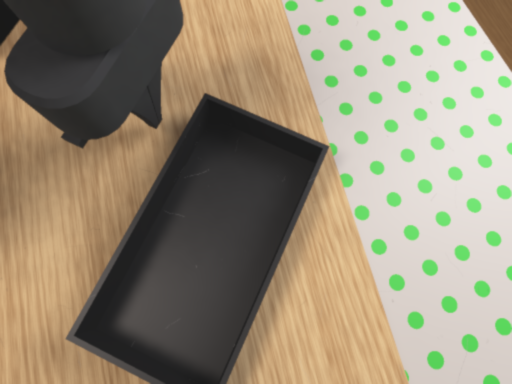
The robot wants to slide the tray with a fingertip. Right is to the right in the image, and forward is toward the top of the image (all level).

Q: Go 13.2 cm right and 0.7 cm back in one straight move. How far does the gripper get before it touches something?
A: About 3.0 cm
